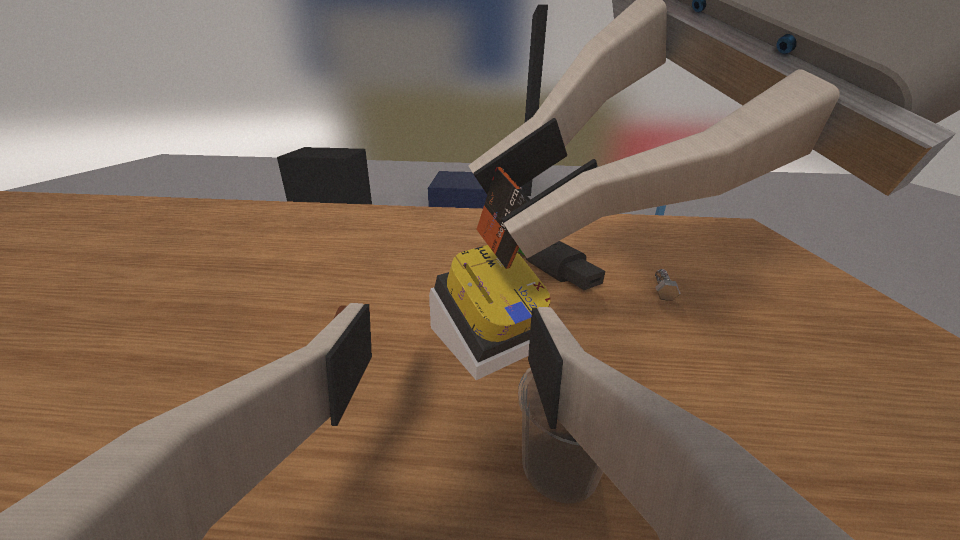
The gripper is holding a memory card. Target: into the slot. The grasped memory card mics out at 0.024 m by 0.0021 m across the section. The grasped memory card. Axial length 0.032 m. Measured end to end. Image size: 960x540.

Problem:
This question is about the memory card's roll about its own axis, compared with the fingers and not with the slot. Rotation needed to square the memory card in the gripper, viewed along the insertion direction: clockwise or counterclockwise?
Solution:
Clockwise

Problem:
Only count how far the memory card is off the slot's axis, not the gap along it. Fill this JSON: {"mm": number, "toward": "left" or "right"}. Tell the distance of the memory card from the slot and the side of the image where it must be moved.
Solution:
{"mm": 0.7, "toward": "left"}

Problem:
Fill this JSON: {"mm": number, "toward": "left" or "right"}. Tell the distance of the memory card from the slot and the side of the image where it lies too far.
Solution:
{"mm": 0.7, "toward": "right"}
